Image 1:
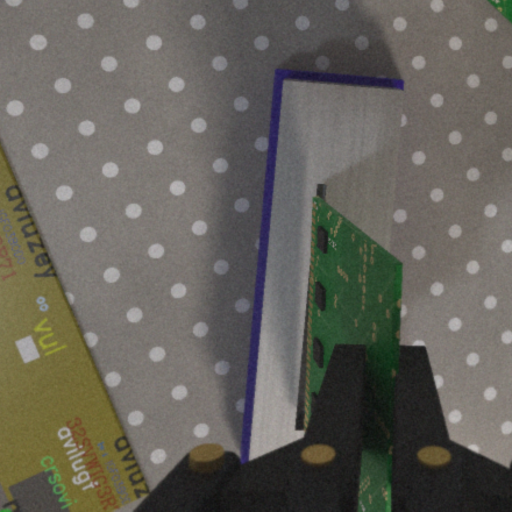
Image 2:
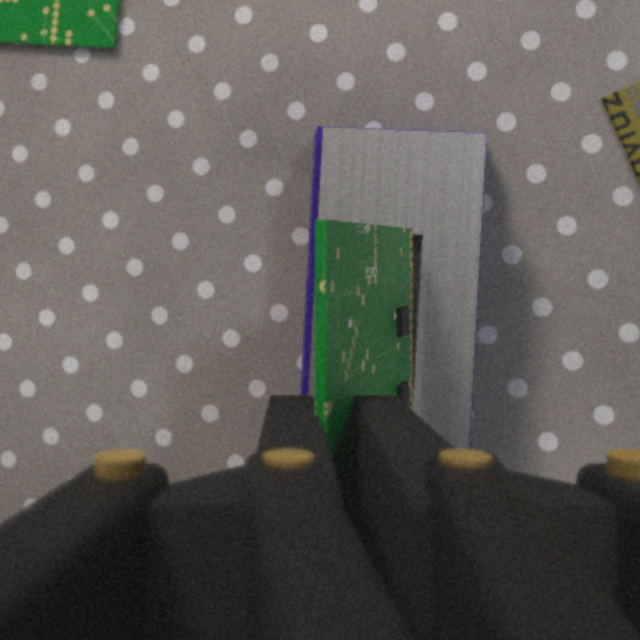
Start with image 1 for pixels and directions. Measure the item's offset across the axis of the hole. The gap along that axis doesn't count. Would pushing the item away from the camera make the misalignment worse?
Yes

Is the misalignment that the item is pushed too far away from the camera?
Yes

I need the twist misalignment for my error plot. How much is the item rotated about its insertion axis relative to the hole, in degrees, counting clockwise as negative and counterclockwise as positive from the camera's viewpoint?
3°

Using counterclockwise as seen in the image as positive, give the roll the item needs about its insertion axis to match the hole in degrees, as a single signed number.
-3

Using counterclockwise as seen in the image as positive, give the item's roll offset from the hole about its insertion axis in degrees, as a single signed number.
3

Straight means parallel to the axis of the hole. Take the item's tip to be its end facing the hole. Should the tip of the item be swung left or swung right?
It should be swung right.

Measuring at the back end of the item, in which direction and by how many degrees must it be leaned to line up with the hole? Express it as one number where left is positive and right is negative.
+13°

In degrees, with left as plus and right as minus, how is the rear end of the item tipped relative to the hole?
-13°
